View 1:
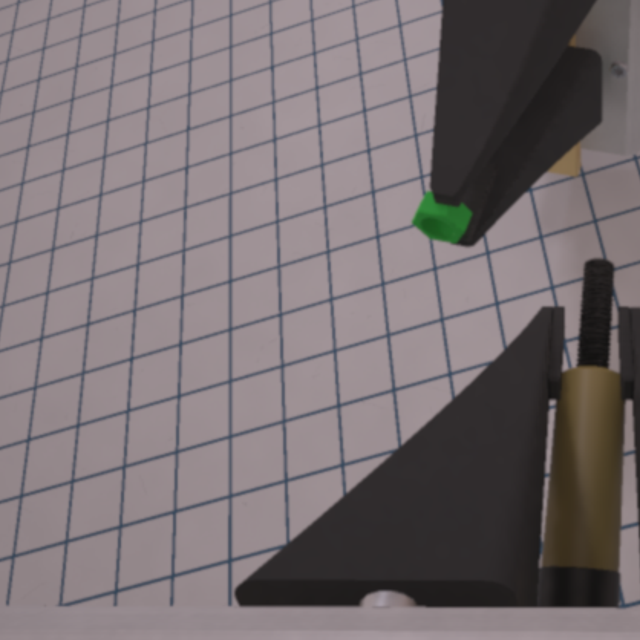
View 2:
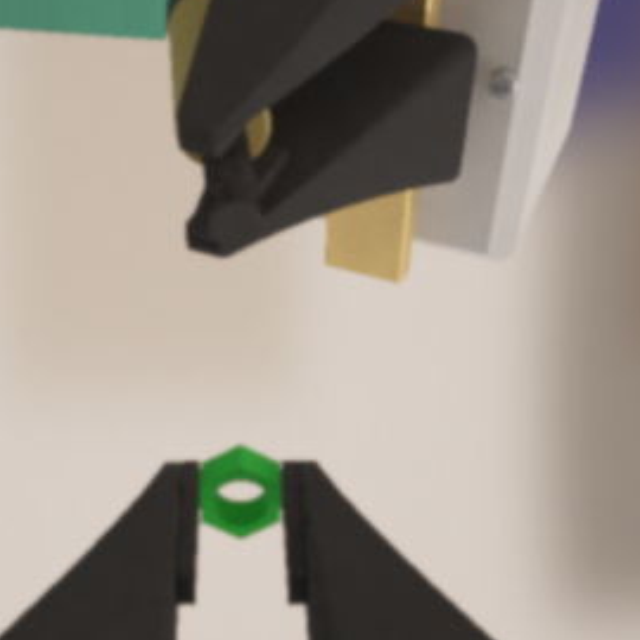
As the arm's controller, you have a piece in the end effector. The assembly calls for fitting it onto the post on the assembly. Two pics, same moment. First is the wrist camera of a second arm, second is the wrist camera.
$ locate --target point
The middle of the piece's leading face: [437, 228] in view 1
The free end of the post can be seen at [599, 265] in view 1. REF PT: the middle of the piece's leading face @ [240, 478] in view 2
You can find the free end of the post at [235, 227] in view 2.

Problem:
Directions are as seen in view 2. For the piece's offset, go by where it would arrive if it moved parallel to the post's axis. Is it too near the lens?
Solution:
No
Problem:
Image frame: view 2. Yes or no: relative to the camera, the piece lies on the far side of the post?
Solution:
Yes
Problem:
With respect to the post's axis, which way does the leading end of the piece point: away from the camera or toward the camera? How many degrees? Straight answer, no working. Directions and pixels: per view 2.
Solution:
away, 10°
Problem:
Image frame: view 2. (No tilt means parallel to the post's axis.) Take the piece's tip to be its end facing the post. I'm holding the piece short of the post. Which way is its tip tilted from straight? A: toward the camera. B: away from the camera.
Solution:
B
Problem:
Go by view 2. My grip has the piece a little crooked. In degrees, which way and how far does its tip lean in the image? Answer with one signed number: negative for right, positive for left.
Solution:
-3°
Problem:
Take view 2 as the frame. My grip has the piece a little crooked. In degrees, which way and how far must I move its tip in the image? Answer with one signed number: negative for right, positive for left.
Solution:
3°
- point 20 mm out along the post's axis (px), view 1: [604, 178]
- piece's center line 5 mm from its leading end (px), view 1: [445, 208]
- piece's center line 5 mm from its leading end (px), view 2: [240, 504]
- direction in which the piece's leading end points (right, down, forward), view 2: [0.01, -0.54, 0.84]
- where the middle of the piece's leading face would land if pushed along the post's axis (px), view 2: [236, 441]
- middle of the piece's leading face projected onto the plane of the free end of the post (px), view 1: [431, 258]
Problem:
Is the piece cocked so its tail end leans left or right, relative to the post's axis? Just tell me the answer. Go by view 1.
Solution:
right
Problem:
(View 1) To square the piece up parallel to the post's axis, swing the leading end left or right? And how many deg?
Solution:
right, 10°
